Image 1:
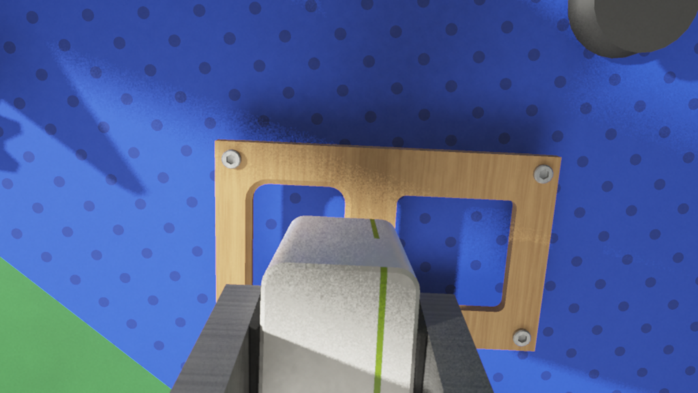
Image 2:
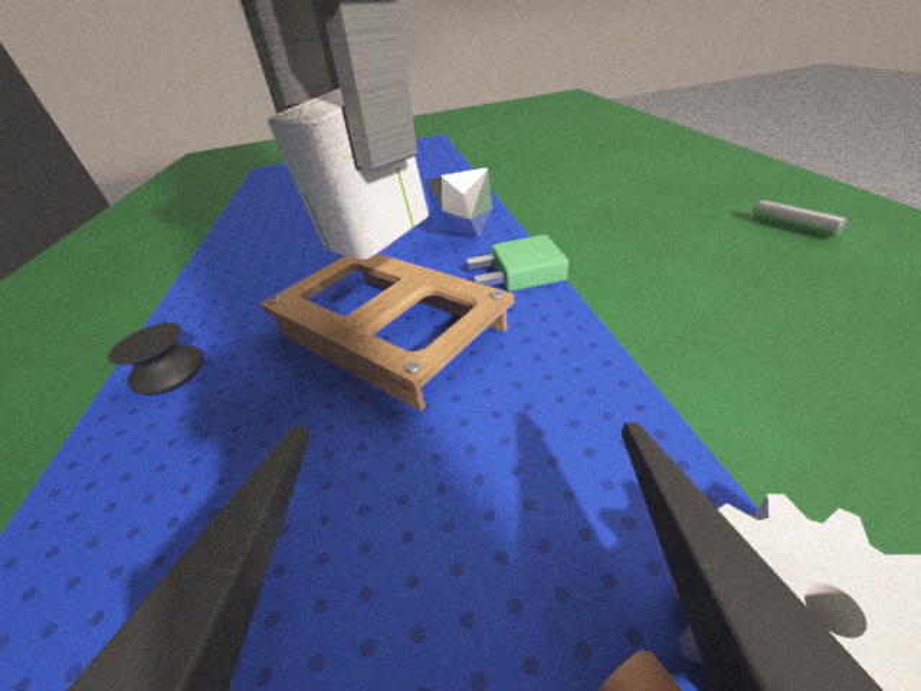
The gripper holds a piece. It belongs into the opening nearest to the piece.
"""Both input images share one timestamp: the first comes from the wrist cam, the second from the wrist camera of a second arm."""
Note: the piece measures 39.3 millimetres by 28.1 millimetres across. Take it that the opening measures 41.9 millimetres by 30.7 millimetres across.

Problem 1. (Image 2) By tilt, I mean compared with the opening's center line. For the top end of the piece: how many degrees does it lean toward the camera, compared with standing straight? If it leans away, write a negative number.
+3°
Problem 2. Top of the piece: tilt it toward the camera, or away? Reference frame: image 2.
Away
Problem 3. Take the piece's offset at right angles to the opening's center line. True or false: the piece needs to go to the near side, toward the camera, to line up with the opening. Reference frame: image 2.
True
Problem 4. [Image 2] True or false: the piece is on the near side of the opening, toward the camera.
False
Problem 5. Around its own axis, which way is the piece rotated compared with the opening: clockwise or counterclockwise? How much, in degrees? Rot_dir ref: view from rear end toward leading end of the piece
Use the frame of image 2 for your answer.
0 degrees
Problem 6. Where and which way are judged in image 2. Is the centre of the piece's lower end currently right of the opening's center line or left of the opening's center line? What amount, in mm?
left, 11 mm
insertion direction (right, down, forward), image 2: [0.12, 0.76, 0.64]
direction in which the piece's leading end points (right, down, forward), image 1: [-0.01, -0.15, 0.99]
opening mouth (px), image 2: [422, 314]
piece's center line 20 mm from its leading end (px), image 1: [338, 316]
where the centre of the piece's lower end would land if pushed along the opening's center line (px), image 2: [397, 307]
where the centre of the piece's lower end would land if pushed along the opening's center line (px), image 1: [342, 245]
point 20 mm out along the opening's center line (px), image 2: [414, 276]
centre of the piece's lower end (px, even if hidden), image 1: [339, 289]
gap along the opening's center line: 38 mm
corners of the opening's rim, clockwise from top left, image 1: [251, 184], [345, 188], [340, 308], [250, 304]
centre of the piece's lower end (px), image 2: [377, 231]
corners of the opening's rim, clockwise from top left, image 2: [366, 329], [428, 285], [477, 300], [416, 351]
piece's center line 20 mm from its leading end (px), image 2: [361, 183]
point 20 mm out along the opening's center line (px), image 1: [290, 269]
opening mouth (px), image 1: [297, 248]
